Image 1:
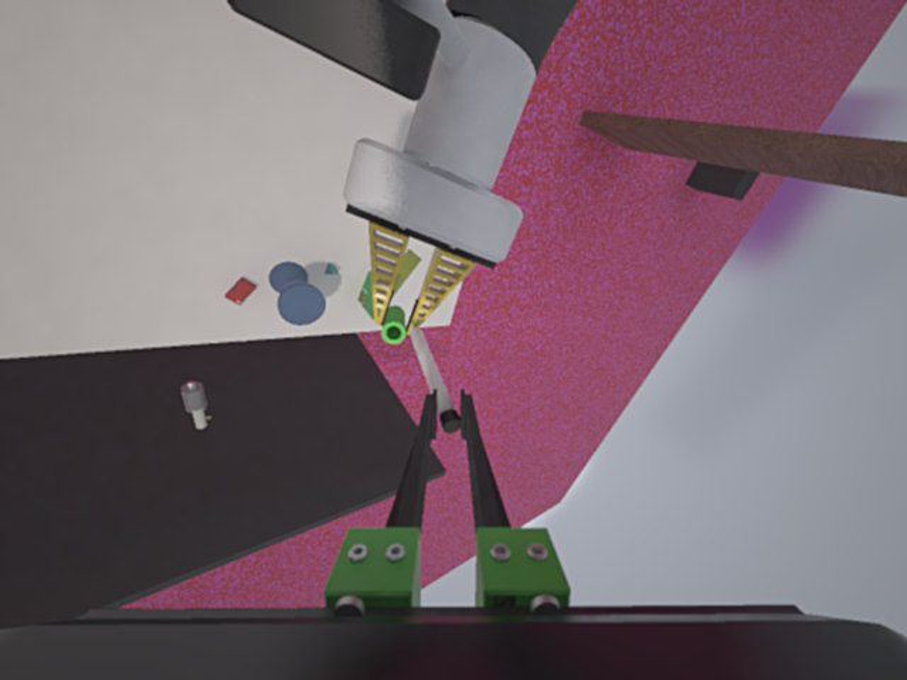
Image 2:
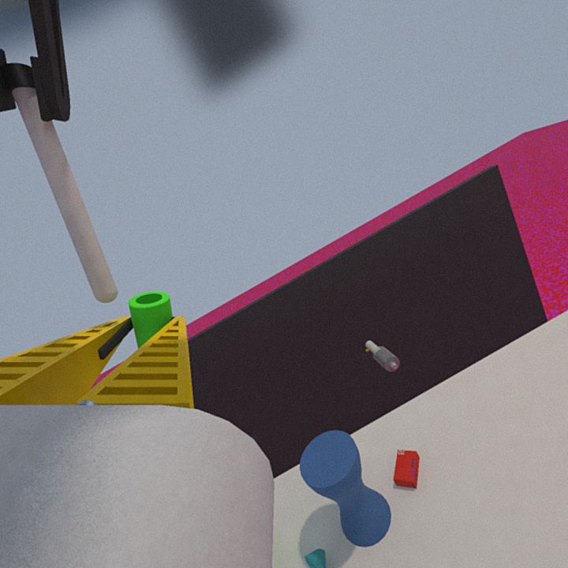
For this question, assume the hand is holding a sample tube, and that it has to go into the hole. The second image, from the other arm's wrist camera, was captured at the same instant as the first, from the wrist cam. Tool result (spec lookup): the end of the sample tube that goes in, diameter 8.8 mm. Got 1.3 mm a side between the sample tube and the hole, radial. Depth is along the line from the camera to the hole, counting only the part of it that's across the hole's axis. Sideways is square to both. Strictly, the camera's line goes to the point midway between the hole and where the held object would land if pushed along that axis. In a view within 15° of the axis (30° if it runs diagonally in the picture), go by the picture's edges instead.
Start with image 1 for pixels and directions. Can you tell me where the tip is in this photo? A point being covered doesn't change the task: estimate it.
[414, 329]
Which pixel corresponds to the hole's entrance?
[393, 333]
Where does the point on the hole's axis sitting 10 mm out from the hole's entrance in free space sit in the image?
[393, 338]
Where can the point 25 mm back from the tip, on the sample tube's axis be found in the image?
[422, 350]
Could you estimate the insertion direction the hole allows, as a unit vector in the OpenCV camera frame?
[-0.15, -0.37, 0.92]
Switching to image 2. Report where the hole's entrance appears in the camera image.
[149, 298]
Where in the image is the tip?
[109, 302]
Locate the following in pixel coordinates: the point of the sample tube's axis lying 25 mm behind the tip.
[87, 244]
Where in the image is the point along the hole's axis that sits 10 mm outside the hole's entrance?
[145, 277]
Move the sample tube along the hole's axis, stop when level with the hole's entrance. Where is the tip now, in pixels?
[110, 306]
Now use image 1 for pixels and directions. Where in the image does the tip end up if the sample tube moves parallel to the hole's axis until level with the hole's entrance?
[414, 328]
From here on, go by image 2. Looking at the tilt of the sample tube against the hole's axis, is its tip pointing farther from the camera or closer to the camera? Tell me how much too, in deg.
16 deg closer
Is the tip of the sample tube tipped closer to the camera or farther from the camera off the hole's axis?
Closer
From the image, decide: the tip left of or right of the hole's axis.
Left
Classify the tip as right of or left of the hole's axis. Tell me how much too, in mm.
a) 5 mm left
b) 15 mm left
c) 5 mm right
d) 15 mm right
b
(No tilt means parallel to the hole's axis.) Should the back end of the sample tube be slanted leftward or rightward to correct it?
It should be slanted rightward.
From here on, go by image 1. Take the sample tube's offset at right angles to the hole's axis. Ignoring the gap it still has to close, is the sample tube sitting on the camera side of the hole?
Yes
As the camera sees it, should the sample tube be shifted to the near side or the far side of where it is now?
the far side
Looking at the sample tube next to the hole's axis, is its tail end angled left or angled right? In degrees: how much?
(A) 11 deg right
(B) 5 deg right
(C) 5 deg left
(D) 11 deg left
A
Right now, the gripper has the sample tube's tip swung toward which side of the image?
Left
